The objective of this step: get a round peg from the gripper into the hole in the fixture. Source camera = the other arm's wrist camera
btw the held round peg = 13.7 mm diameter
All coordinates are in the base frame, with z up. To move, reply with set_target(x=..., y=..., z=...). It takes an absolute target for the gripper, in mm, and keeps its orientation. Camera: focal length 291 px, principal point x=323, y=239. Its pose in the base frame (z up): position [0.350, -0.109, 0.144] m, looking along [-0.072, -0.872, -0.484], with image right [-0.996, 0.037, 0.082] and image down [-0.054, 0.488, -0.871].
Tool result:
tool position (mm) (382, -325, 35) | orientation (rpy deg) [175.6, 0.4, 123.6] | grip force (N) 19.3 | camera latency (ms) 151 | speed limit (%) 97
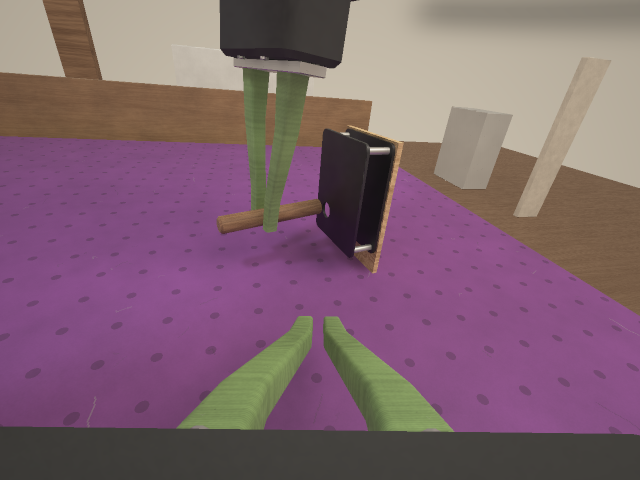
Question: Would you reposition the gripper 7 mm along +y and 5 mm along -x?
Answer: set_target(x=377, y=-318, z=35)
